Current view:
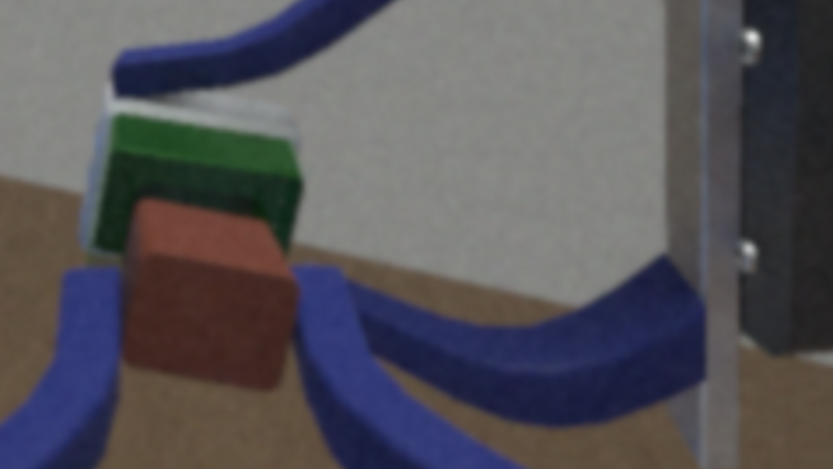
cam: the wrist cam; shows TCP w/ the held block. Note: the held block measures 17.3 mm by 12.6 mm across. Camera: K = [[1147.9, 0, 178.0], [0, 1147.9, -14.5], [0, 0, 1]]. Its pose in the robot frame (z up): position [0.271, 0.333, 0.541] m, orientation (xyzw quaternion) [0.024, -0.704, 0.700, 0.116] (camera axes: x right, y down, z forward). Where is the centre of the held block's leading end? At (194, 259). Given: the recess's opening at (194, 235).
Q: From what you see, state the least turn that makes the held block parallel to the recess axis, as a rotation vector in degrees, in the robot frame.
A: [-14, 1, 2]
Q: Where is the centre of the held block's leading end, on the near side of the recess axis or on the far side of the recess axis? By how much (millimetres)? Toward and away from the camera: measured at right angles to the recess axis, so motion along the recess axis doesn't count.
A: Near side, 9 mm
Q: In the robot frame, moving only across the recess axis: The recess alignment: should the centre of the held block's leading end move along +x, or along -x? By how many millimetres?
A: -x, 3 mm
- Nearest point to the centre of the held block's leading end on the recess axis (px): (204, 324)
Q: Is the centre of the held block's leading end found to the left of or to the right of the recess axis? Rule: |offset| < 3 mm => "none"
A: none
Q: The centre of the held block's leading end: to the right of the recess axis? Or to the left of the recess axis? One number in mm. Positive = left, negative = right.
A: 0
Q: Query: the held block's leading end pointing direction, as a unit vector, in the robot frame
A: [-0.06, -1.00, 0.04]
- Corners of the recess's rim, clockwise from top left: (136, 179), (271, 199), (249, 290), (118, 271)
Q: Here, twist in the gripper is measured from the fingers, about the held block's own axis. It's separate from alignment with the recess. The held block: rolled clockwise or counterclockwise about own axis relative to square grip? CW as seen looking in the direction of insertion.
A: Clockwise
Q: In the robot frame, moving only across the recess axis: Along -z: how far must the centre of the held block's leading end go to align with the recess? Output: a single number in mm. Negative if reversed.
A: 9
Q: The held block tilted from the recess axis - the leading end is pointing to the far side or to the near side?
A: Far side
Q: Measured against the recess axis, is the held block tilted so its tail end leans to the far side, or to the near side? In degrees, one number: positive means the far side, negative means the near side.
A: -14
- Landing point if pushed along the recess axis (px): (186, 177)
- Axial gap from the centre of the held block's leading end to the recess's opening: 23 mm
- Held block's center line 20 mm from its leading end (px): (208, 313)
